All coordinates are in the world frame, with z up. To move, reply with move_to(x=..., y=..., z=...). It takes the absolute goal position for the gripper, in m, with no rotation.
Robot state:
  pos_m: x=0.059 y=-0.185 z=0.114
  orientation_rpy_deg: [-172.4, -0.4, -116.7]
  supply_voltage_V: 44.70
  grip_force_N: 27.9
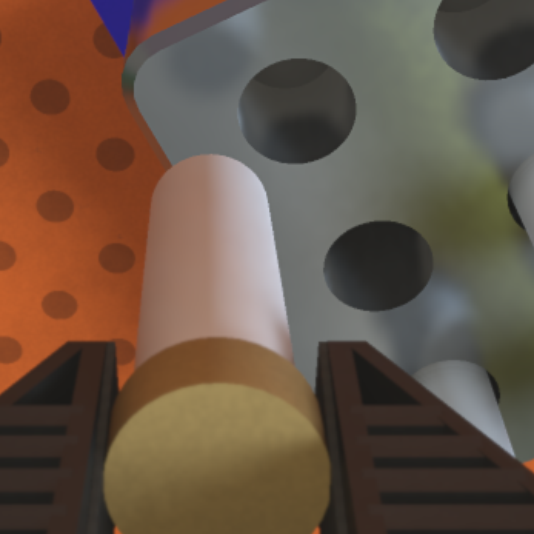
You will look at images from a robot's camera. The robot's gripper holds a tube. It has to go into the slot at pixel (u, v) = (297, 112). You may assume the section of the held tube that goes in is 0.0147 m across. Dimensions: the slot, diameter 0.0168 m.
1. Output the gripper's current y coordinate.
-0.185

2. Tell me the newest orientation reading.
[-172.4, -0.4, -116.7]

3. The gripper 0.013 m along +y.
move_to(x=0.059, y=-0.172, z=0.114)

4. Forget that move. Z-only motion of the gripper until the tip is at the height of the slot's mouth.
move_to(x=0.059, y=-0.185, z=0.092)
